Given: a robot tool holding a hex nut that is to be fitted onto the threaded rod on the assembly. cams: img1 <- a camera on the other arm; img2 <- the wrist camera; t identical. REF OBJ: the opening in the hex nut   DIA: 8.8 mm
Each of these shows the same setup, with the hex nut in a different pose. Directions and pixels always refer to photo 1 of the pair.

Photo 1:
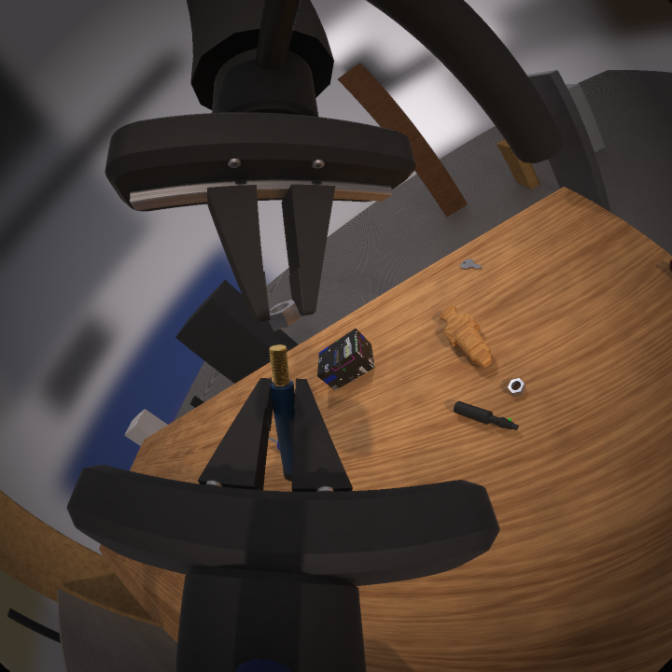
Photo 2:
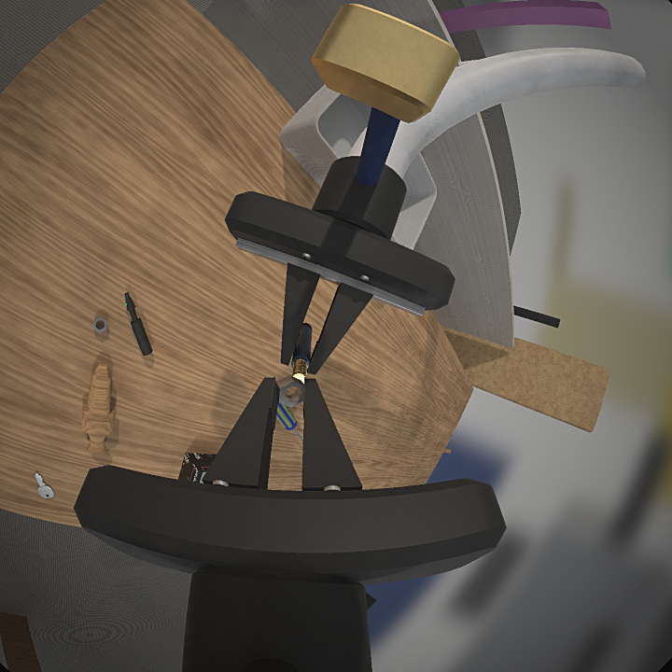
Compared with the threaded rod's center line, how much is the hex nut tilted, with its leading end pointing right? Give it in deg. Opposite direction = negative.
20.7

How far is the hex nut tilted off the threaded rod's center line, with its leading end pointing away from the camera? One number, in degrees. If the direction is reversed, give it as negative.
5.3

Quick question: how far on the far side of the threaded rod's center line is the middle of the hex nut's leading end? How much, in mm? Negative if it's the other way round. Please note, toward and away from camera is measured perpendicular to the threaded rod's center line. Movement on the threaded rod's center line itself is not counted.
-1.1
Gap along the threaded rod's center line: 11.4 mm

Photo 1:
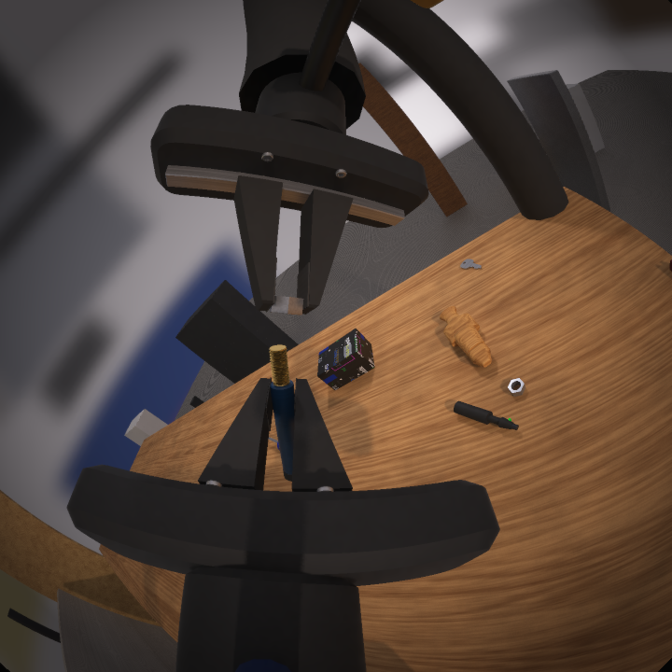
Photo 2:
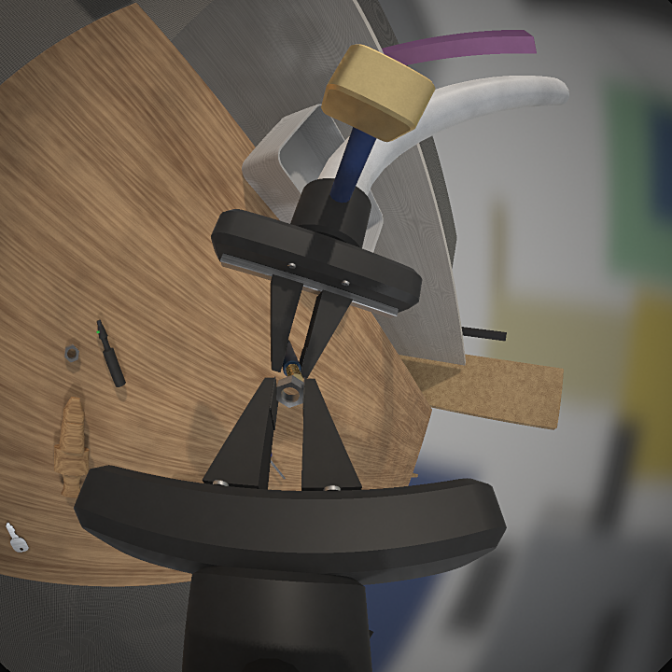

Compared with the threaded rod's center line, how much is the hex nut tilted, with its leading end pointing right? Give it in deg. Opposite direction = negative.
-9.6

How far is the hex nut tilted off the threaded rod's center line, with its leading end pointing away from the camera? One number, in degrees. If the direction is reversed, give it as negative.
-11.1

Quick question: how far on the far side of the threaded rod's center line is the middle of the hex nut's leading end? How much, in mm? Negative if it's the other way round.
-1.6
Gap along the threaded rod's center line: 15.0 mm

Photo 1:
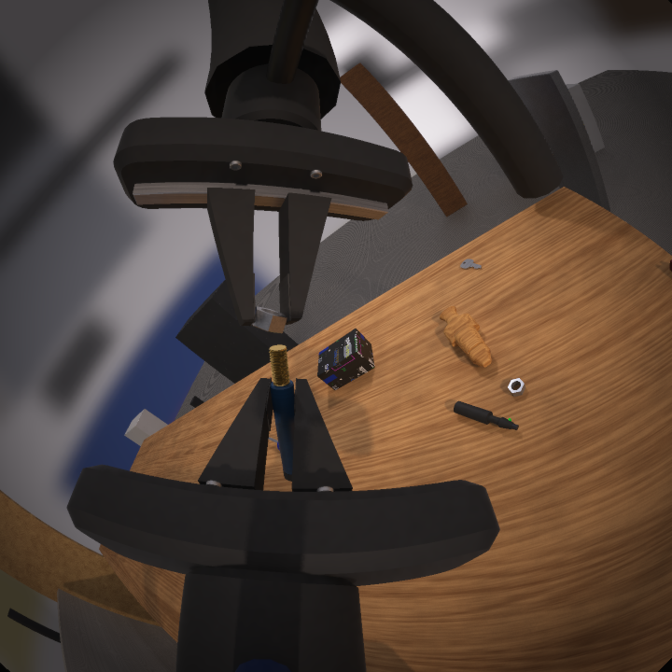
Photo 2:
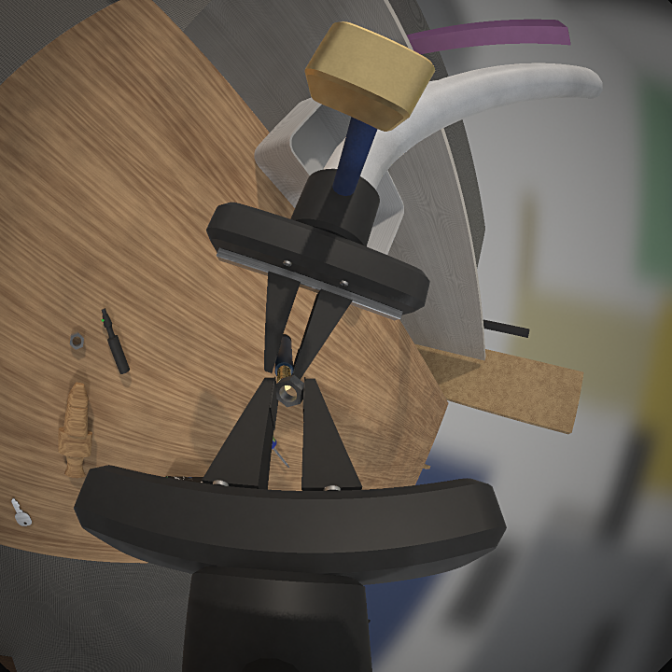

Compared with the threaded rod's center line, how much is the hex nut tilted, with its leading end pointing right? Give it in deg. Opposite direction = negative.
-21.9

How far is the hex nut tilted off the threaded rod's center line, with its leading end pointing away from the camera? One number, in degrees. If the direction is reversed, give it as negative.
-1.9

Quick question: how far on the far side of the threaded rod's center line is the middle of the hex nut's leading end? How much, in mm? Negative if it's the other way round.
-3.7
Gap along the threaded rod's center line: 10.3 mm

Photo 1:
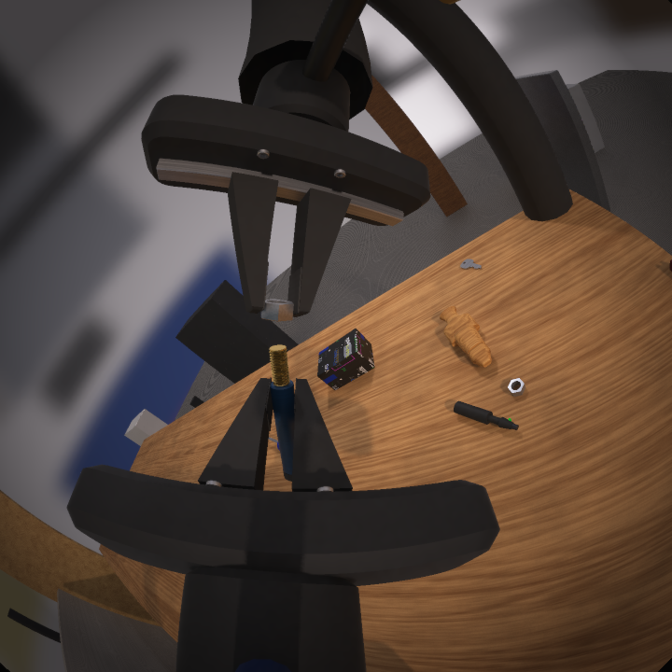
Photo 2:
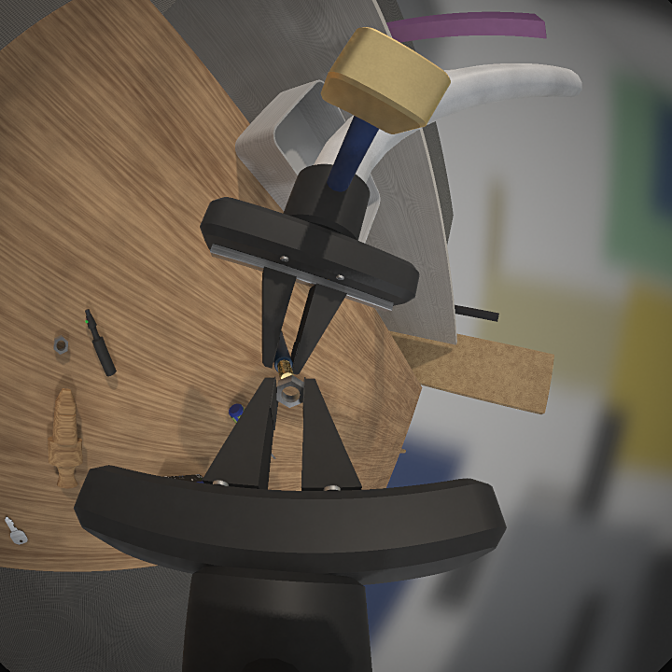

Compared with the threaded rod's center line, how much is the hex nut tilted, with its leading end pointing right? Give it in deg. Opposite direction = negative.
-9.2

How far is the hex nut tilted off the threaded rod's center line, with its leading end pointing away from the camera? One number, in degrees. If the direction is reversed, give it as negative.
-0.9

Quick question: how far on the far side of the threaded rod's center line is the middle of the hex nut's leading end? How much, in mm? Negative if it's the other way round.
-2.1
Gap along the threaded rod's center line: 13.7 mm

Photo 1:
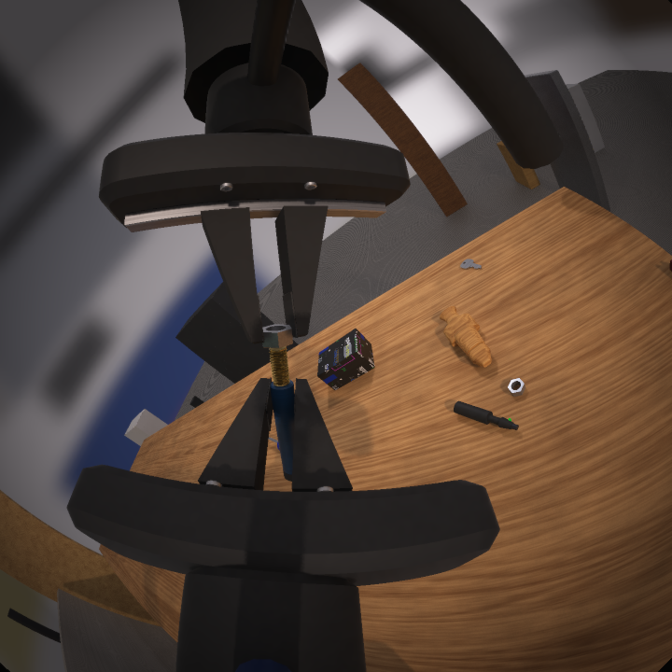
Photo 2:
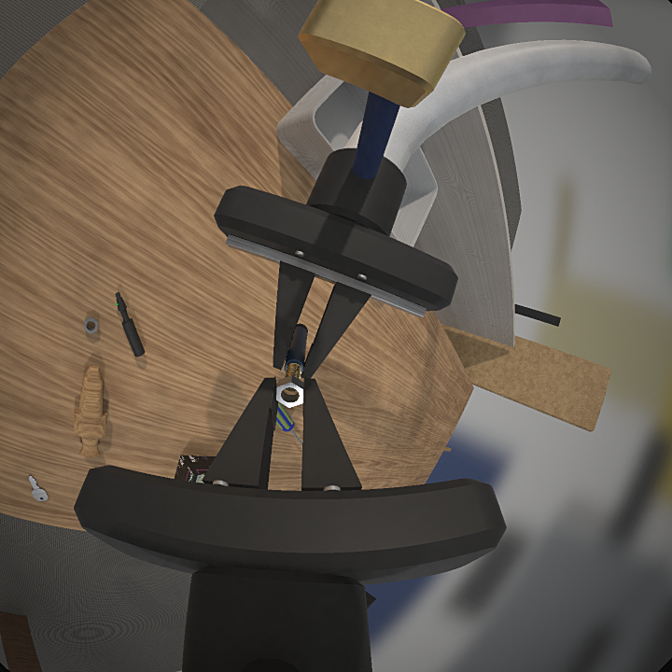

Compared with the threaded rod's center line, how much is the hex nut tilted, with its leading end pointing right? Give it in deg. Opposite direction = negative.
0.0

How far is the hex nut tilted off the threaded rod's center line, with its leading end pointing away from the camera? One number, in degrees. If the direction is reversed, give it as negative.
0.0

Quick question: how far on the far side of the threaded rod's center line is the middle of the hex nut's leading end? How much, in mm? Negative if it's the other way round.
0.0
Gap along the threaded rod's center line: 1.9 mm
